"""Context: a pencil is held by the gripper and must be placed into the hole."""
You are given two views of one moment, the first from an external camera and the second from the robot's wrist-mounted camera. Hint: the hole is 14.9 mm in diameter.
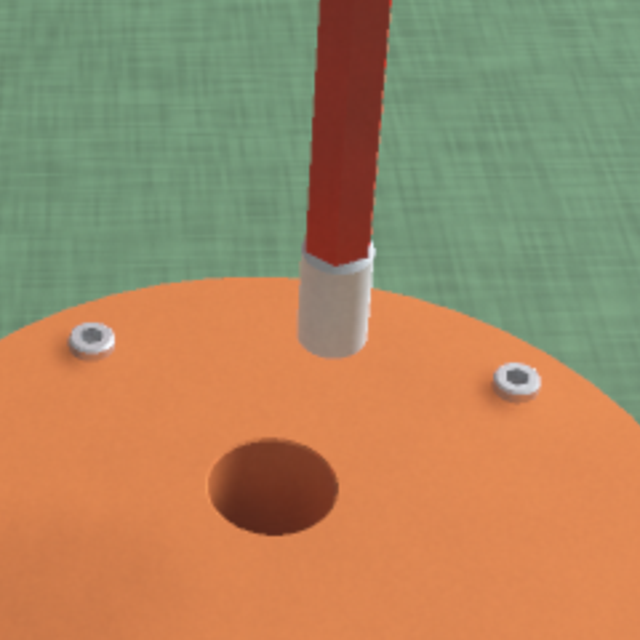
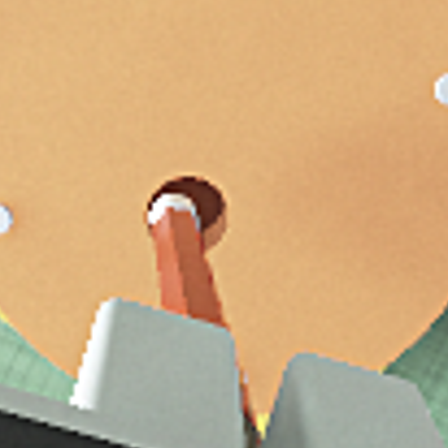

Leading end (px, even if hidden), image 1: (331, 340)
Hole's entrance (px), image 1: (271, 485)
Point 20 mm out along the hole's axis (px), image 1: (279, 359)
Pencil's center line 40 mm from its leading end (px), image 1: (353, 34)
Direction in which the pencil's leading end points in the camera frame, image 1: [0.00, 0.76, 0.65]
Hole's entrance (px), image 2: (188, 216)
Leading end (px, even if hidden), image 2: (172, 214)
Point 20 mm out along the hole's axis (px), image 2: (190, 239)
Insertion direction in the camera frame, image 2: [-0.02, -0.14, 0.99]
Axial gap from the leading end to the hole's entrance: 2.6 cm
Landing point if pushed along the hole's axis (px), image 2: (172, 188)
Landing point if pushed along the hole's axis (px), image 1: (317, 507)

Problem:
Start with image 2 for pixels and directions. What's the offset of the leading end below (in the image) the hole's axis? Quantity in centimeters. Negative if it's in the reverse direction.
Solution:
-0.5

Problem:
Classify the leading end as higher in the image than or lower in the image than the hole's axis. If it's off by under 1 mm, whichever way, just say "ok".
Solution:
Higher

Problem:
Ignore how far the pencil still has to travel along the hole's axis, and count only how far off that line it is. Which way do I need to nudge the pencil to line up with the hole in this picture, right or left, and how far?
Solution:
Right, 3 mm

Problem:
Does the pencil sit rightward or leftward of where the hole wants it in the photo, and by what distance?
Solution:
Leftward, 3 mm

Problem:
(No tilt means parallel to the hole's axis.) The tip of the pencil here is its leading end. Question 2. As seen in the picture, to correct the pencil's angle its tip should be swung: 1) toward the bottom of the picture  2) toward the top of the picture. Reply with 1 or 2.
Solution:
2

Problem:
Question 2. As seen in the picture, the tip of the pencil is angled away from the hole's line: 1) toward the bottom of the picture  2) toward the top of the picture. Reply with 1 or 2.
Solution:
1
